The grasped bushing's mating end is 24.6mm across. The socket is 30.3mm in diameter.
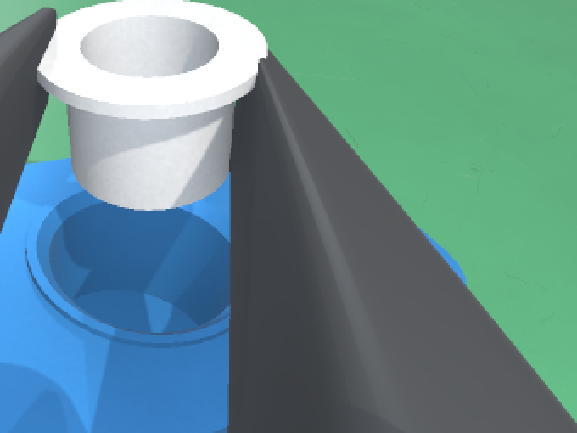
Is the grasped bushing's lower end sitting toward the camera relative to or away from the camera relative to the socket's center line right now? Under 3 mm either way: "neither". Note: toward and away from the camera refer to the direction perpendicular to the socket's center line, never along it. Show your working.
Lower end at (151, 159), socket at (147, 250)
Gap along the axis ≈ 12.0 mm
Pushed straight in, it lands at (140, 217)
Its miss has a component of 31.3 px away from the camera
Scale that way ≈ 4.07 px/mm
Offset = 31.3 / 4.07 = 7.7 mm
So: away
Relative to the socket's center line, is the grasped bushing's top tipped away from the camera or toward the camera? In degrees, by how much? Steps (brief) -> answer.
If it were straight, the grasped bushing would be seen about 55° from end-on
It's seen about 54° from end-on
Its top leans 55 - 54 = 1° toward the camera, so its lower end points away from the camera
So: 1° toward
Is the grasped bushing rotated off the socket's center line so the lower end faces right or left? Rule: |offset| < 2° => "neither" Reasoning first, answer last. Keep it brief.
Lower end at (151, 159)
20 mm back along its center line: (149, 44)
If it were straight, that would be at (172, 45)
The difference has a component of 22.6 px left
At about 7.09 px/mm, that's 22.6 / 7.09 = 3.2 mm
Its top leans asin(3.2 / 20) = 9° that way, so its lower end points right
So: right
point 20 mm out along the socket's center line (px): (169, 147)
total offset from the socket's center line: 8.0 mm
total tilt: 9°
